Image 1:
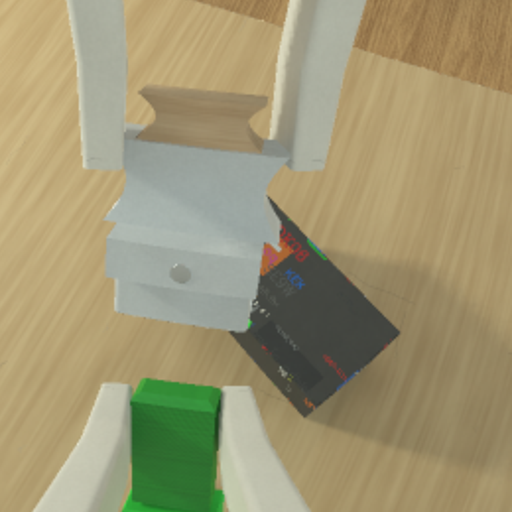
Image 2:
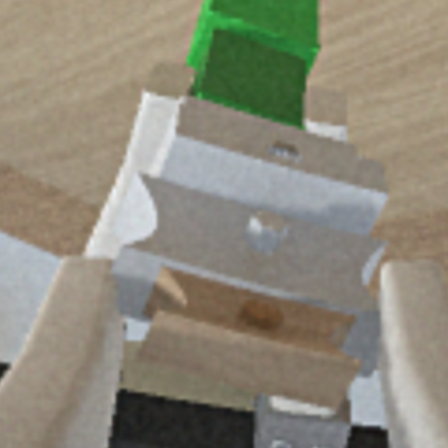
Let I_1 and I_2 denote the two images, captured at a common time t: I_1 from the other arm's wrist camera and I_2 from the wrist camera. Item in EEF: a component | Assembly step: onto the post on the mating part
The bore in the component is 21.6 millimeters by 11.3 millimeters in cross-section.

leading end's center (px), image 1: [186, 301]
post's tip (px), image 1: [176, 389]
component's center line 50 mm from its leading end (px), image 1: [204, 98]
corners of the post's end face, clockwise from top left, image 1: [146, 378], [212, 386], [208, 400], [140, 391]
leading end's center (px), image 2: [251, 168]
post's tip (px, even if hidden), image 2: [242, 135]
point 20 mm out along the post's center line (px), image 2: [235, 183]
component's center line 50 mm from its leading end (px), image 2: [249, 359]
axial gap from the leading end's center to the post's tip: 22.9 mm
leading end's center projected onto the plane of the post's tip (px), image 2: [256, 115]
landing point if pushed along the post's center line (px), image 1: [184, 378]

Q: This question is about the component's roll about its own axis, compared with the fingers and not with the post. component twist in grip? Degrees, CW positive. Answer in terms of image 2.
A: +19°

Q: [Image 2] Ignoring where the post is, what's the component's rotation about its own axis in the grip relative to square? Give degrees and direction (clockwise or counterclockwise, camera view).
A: 19° clockwise

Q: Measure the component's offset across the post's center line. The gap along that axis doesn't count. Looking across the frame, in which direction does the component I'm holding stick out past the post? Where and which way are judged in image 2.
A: To the right.

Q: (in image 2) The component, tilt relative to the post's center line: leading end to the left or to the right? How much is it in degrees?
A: left, 3°

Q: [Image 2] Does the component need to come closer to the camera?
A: No.

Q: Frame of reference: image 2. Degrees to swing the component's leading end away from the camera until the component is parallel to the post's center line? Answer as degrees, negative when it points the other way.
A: +5

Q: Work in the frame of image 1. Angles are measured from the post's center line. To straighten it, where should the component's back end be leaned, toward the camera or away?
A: It should be leaned away from the camera.

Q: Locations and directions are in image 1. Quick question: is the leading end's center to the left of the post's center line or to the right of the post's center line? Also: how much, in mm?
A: right, 1.8 mm

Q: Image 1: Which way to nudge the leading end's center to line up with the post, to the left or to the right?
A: left

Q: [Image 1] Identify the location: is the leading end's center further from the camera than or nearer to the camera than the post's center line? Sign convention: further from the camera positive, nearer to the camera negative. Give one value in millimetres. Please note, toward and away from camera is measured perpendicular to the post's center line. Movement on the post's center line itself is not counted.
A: +4.7
